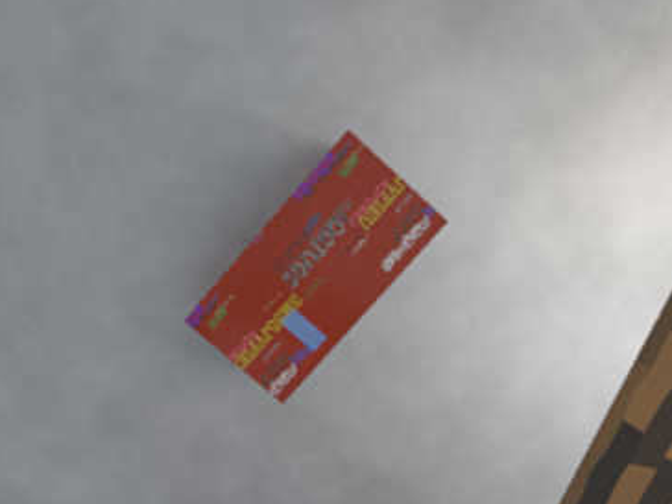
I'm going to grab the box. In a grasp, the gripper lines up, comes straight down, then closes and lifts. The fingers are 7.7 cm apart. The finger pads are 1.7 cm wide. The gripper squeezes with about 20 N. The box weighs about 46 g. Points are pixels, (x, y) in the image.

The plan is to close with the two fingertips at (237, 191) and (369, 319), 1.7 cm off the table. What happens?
It's held firmly, and lifts cleanly.
